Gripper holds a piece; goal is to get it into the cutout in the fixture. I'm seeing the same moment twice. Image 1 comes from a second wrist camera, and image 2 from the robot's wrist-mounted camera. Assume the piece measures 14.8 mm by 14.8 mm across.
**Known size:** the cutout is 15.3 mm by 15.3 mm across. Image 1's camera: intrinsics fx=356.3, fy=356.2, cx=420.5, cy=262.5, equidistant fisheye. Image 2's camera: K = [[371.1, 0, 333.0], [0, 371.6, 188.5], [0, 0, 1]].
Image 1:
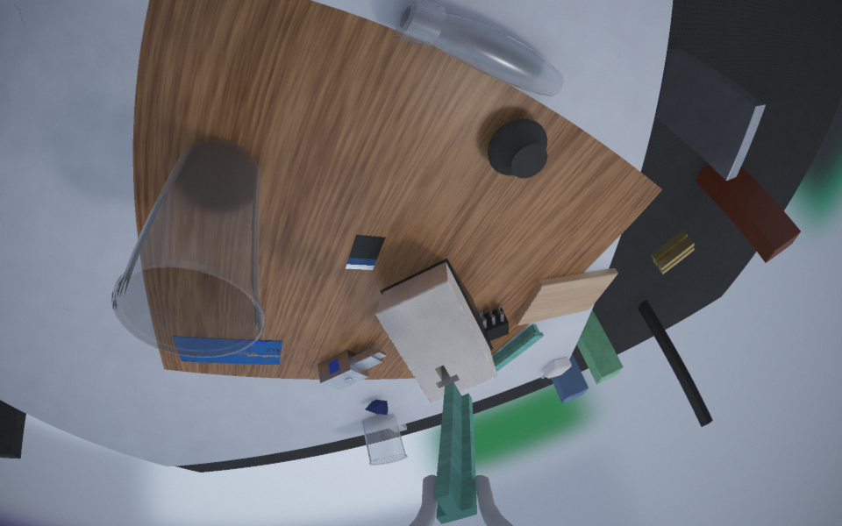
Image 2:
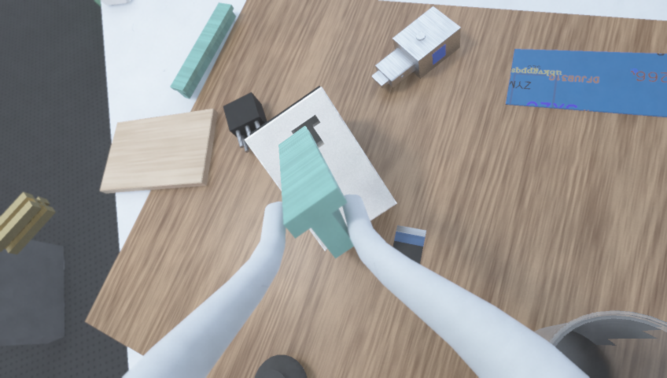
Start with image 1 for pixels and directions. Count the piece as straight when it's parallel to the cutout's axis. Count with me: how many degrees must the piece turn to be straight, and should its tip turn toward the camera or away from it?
7.1 degrees, toward the camera.
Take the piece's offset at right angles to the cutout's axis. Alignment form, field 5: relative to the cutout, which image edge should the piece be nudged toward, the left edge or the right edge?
Left edge
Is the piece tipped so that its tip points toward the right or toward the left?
Its tip points toward the right.
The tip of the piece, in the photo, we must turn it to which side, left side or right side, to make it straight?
left
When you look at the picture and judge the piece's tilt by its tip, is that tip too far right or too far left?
The tip is too far right.
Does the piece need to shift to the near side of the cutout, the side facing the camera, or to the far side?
far
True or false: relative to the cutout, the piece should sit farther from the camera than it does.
True
